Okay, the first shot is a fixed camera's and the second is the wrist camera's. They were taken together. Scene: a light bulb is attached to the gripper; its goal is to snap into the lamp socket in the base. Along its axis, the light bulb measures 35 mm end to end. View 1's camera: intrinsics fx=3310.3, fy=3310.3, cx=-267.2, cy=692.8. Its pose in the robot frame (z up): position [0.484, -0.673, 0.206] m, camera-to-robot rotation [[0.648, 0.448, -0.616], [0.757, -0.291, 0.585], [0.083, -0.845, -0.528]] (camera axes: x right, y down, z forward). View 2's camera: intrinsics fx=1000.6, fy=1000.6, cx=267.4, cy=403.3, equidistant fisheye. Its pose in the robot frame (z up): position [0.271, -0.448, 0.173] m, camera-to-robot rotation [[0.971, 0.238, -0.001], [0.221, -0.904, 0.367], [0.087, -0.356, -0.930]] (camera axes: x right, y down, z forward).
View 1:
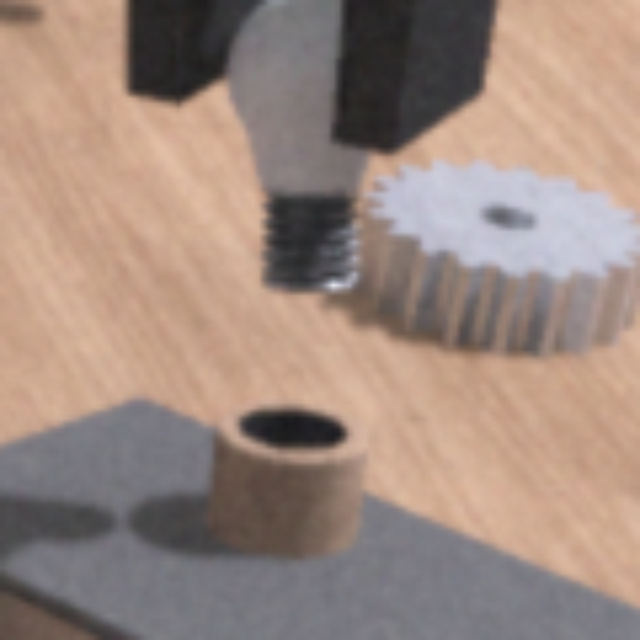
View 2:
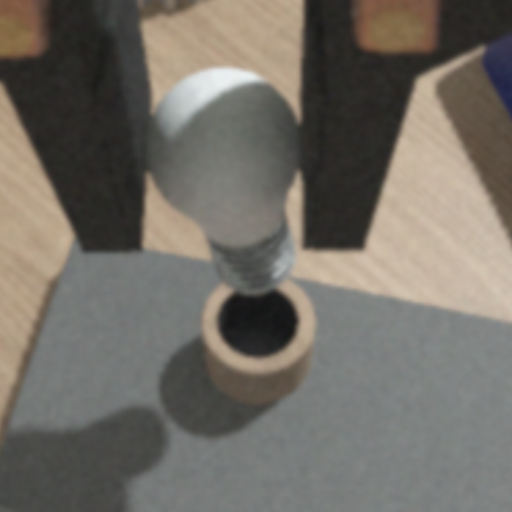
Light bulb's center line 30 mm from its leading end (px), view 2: (215, 118)
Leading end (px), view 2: (256, 262)
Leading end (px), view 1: (309, 284)
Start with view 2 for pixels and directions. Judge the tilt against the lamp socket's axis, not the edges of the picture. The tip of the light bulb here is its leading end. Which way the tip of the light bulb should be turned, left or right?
It should be turned to the left.
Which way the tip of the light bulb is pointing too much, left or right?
It points too much to the right.
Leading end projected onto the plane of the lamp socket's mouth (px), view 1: (292, 429)
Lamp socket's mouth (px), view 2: (257, 320)
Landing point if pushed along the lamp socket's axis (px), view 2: (257, 320)
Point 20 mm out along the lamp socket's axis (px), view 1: (310, 273)
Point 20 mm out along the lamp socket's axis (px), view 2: (256, 258)
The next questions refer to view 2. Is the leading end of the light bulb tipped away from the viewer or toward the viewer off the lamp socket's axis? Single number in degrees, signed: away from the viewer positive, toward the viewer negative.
-6.7
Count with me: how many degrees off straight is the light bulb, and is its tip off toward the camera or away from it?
6.7 degrees, toward the camera.
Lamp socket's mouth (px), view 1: (292, 429)
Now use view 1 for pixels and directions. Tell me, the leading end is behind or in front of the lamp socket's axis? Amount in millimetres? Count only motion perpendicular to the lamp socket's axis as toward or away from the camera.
0.0 mm
